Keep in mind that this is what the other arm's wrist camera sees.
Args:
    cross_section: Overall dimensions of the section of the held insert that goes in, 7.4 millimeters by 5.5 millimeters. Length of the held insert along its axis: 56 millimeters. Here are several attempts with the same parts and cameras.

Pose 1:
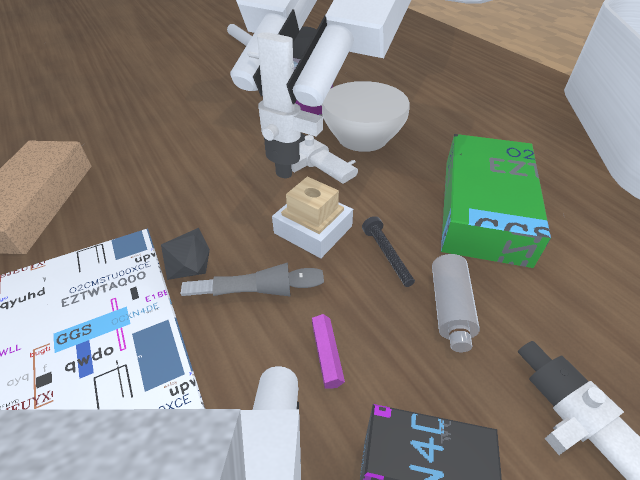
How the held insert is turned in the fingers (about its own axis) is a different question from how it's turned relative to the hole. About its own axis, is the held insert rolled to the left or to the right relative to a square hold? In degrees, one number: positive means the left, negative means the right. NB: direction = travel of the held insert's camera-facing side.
3

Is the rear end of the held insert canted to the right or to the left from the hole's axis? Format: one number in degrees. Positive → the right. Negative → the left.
1
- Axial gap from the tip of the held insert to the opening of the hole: 8 mm

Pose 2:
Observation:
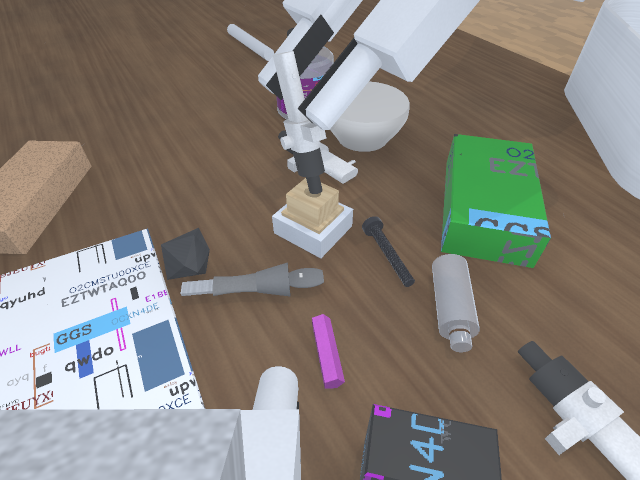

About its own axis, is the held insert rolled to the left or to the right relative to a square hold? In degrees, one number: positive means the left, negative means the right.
7

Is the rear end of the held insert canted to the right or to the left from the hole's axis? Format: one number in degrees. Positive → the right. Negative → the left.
-12
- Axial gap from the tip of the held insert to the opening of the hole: 1 mm

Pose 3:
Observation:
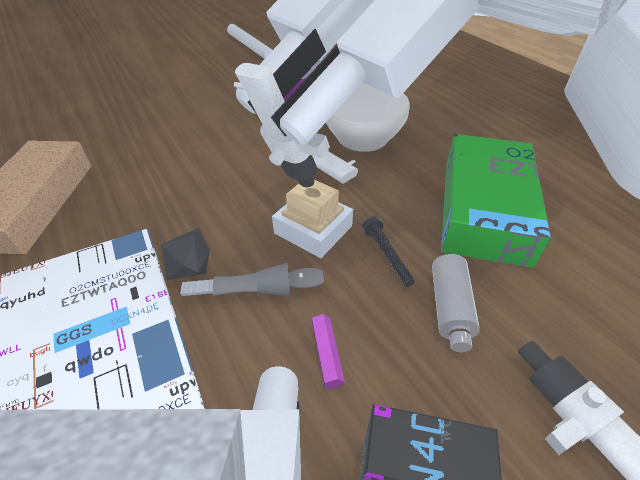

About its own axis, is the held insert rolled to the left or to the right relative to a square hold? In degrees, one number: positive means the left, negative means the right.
-16

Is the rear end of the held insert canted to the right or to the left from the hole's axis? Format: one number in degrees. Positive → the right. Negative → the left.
-15
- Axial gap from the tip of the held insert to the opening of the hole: 9 mm

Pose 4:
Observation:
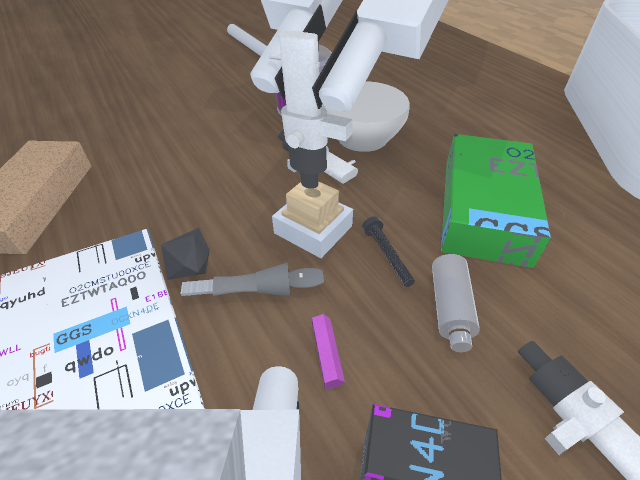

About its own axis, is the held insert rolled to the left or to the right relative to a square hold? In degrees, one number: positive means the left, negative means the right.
0

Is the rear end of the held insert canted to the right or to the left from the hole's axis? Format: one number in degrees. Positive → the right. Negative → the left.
-2
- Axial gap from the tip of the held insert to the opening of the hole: 13 mm
